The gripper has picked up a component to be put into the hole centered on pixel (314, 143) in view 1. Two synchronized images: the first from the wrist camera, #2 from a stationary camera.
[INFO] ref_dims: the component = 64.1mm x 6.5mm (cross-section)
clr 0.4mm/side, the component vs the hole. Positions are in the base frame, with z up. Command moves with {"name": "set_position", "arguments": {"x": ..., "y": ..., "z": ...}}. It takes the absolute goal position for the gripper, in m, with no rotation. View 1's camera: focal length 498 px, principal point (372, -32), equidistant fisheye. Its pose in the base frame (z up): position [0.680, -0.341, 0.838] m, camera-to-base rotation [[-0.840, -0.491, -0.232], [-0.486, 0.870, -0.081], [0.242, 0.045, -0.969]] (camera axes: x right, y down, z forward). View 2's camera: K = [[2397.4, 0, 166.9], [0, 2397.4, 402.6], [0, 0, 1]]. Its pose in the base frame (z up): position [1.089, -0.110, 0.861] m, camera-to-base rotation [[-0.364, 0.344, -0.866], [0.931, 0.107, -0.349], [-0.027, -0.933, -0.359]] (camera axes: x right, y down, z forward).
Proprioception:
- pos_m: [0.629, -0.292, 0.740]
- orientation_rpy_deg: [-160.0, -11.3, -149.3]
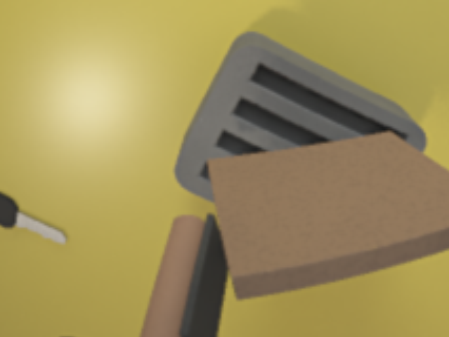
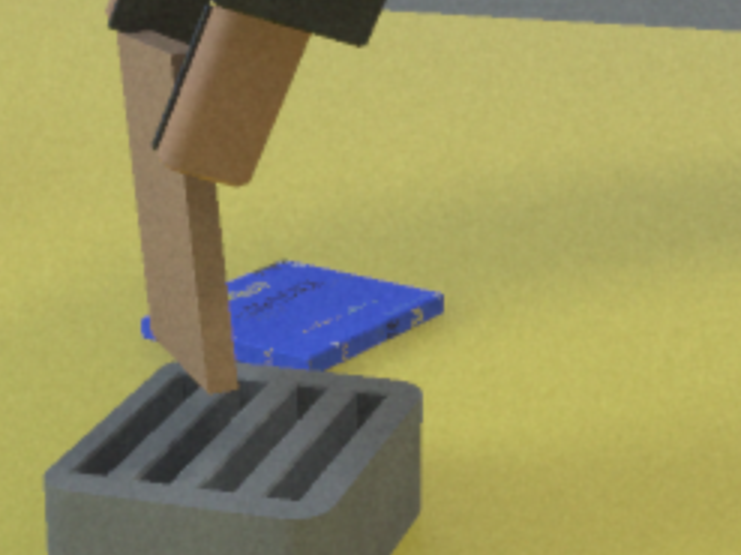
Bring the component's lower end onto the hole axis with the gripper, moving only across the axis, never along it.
{"name": "set_position", "arguments": {"x": 0.622, "y": -0.292, "z": 0.740}}
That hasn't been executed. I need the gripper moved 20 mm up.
{"name": "set_position", "arguments": {"x": 0.629, "y": -0.292, "z": 0.760}}
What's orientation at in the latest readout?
[-160.0, -11.3, -149.3]
